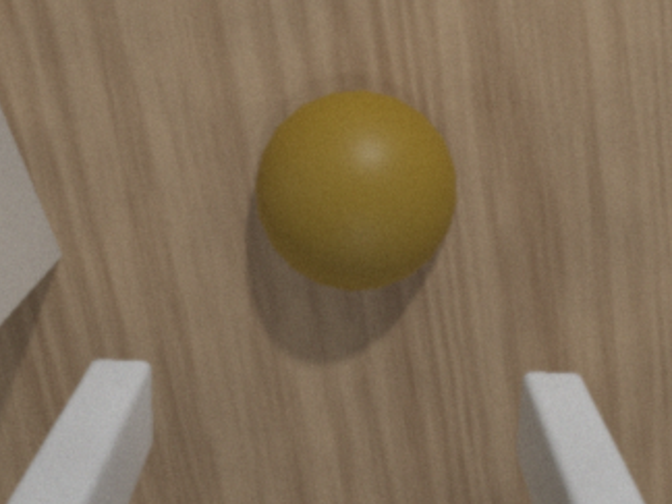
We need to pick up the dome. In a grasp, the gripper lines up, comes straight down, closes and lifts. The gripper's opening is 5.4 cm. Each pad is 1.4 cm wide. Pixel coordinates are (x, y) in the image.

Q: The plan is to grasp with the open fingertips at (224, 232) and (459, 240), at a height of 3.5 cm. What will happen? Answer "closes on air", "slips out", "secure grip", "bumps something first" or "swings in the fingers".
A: closes on air
